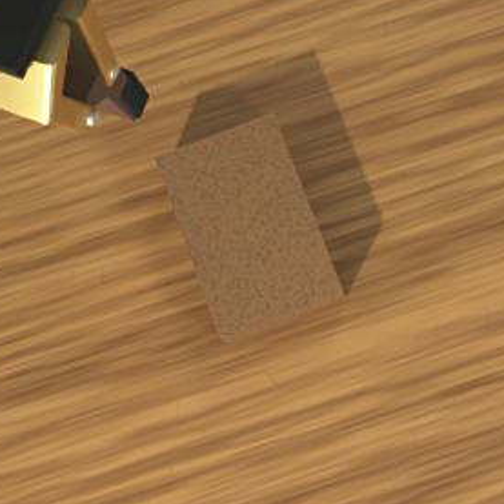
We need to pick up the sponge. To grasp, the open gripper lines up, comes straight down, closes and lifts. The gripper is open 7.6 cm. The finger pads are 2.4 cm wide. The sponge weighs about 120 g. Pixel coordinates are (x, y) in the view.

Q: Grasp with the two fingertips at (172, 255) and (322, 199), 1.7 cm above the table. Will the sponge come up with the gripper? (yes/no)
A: yes
